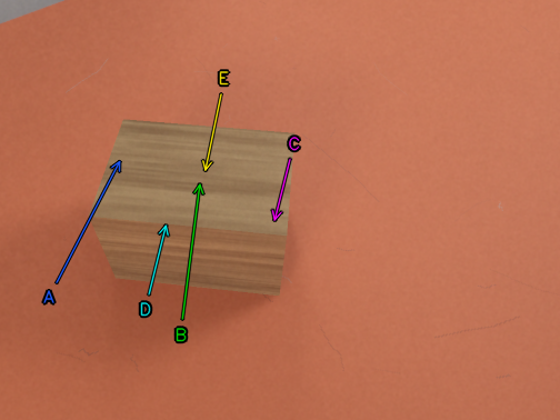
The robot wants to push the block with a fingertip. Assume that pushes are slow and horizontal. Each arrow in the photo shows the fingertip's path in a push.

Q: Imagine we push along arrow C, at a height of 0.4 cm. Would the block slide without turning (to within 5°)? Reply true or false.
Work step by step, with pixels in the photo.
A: The push goes from (290, 159) to (274, 219).
In the photo, it goes mostly down.
The center of mass is at (201, 208). Projected to the push's height, it's at (204, 233).
The push's line passes right of the center of mass.
Pushing down, right of the center of mass, turns it clockwise.
Answer: false
